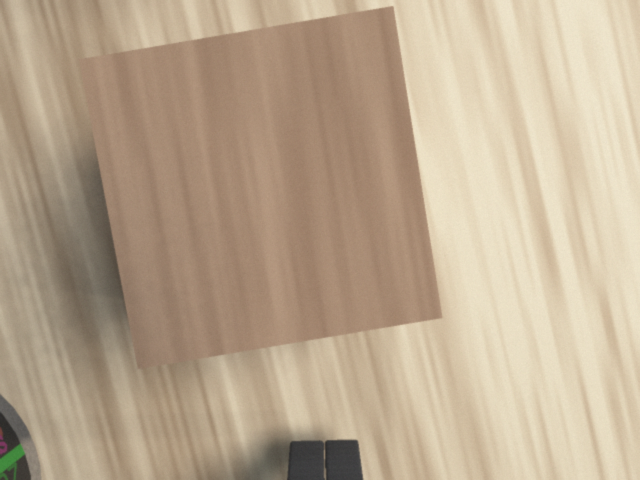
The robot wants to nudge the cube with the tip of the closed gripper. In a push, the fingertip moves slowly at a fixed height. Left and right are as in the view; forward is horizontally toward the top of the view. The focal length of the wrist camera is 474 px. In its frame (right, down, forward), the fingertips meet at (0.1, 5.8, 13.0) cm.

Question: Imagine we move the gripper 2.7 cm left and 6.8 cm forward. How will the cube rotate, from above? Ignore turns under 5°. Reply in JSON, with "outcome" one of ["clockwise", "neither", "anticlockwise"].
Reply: {"outcome": "clockwise"}
